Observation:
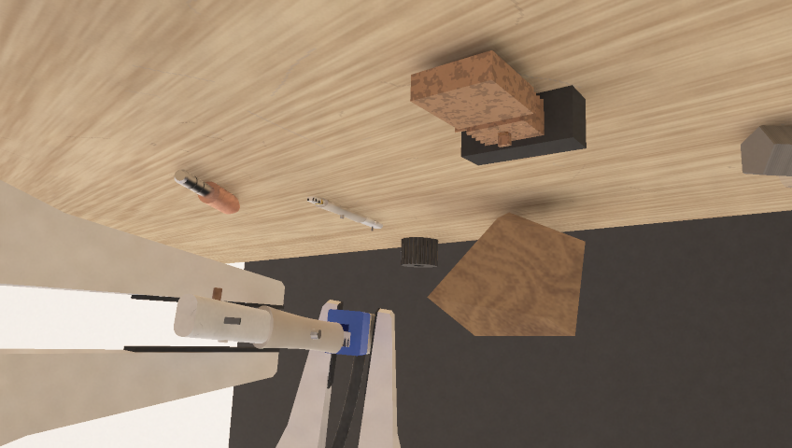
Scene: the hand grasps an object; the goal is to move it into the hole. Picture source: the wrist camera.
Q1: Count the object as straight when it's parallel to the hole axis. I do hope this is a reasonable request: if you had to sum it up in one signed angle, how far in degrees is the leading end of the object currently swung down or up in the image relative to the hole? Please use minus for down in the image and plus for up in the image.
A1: -3°

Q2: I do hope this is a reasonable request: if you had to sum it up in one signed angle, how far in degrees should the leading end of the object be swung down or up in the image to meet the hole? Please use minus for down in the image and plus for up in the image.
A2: +3°

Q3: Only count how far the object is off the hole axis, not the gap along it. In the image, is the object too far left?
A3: No

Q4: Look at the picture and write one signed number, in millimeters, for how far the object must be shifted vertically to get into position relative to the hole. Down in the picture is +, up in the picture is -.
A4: -2 mm

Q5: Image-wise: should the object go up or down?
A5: Up

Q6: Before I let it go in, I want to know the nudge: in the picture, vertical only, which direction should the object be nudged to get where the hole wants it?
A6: Up

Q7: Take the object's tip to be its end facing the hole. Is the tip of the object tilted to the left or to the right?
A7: The tip is tilted to the right.

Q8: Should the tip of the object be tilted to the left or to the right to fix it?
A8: The tip should be tilted to the left.
